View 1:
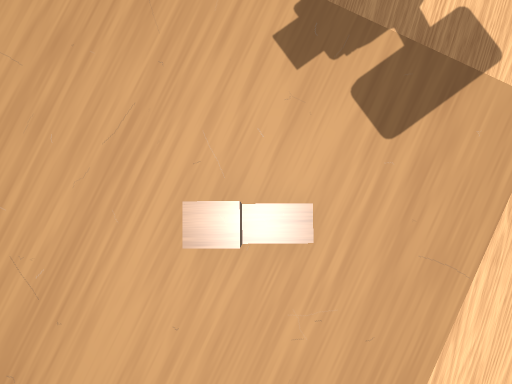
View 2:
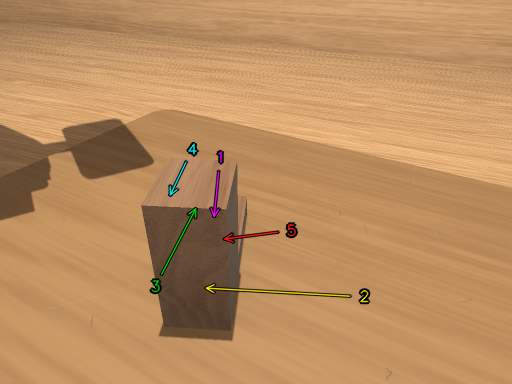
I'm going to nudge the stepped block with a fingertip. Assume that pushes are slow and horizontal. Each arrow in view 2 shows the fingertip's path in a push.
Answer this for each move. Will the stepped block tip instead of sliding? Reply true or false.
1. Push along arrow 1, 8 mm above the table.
false
